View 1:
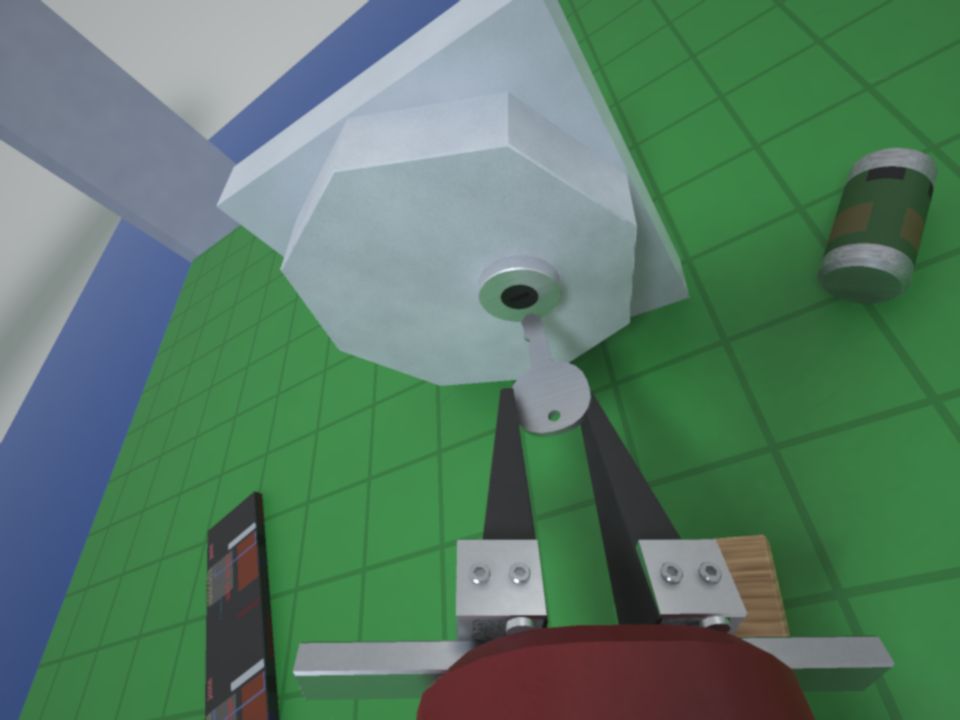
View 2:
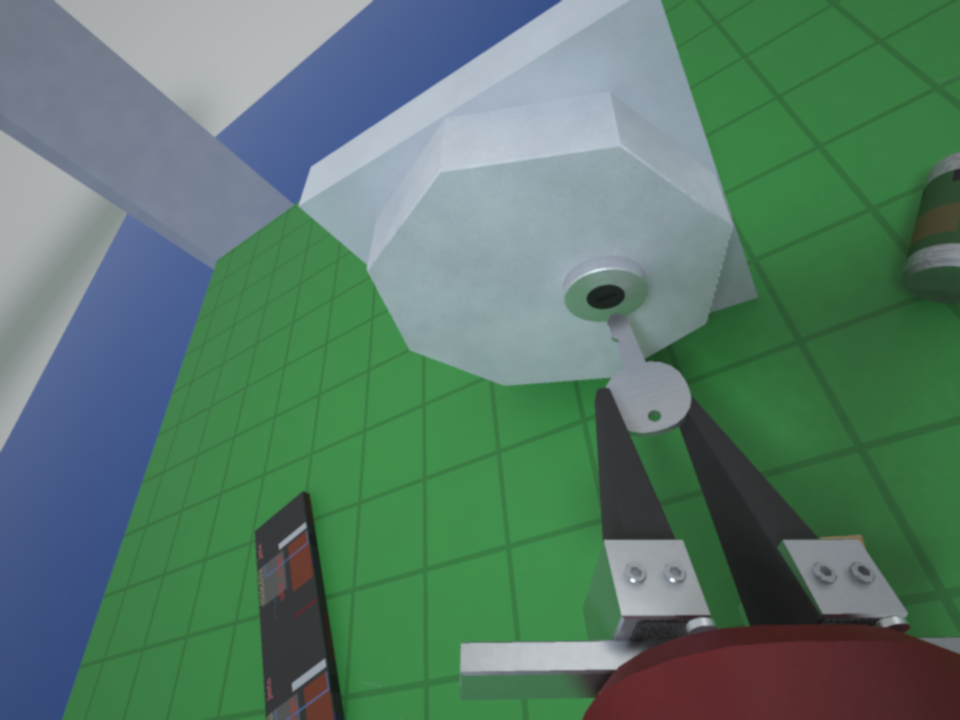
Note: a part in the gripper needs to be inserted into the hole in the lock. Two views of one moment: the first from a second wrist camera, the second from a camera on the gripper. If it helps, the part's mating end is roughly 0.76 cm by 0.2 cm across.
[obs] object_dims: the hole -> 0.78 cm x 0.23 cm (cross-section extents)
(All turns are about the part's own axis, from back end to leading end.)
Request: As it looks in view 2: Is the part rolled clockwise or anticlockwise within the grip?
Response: Anticlockwise

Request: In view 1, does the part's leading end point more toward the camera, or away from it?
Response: Away

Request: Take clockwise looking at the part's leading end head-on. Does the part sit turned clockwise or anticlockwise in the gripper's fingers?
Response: Clockwise

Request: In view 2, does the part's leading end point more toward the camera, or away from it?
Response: Away
